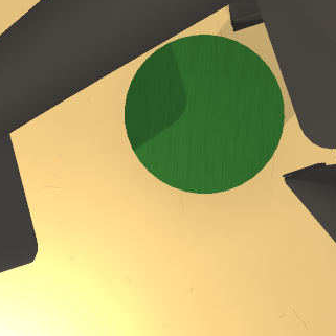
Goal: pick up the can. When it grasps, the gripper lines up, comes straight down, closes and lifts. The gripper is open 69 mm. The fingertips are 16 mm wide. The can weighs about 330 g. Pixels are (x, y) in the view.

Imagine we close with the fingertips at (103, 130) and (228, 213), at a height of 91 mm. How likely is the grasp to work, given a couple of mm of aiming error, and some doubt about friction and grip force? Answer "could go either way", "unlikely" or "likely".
could go either way
